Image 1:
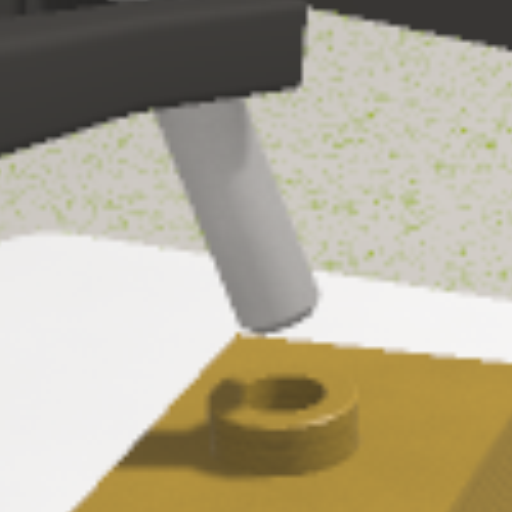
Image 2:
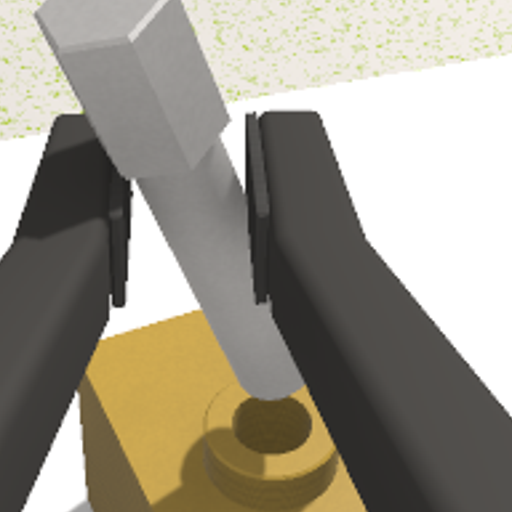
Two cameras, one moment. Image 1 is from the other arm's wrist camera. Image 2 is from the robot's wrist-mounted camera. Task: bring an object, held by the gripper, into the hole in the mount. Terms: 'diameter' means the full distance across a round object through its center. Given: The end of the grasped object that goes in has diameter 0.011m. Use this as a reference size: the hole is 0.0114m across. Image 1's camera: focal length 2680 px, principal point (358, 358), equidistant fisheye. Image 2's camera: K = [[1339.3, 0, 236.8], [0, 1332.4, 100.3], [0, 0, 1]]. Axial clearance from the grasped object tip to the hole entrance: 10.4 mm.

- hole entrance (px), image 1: (282, 393)
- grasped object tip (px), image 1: (283, 319)
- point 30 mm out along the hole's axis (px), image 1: (271, 174)
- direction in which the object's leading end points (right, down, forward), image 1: [0.35, 0.89, 0.30]
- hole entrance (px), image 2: (272, 423)
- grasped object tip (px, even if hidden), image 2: (278, 370)
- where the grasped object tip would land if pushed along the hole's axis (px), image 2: (276, 421)
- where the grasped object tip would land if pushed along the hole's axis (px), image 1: (287, 394)
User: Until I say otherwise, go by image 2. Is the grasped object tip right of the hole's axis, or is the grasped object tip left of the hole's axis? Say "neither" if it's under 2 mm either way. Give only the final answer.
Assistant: neither
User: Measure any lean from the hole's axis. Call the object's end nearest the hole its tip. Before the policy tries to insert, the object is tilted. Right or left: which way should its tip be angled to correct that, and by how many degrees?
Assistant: Left, 16.2 degrees
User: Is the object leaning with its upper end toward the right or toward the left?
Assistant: Its upper end is leaning toward the left.
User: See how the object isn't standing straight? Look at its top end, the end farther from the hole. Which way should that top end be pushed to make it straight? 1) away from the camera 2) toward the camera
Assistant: 1
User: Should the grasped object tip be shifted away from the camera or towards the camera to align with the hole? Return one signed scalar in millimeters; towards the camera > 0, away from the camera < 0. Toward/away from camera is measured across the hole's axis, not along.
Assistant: 0.3
